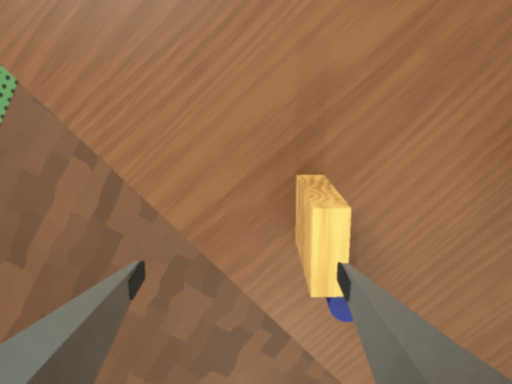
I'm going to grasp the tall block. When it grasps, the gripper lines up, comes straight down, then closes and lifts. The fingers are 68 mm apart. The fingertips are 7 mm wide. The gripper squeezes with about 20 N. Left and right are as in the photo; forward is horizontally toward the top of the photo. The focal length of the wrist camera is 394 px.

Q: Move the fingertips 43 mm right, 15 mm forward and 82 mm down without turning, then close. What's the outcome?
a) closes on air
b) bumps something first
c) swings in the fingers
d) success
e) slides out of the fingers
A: d
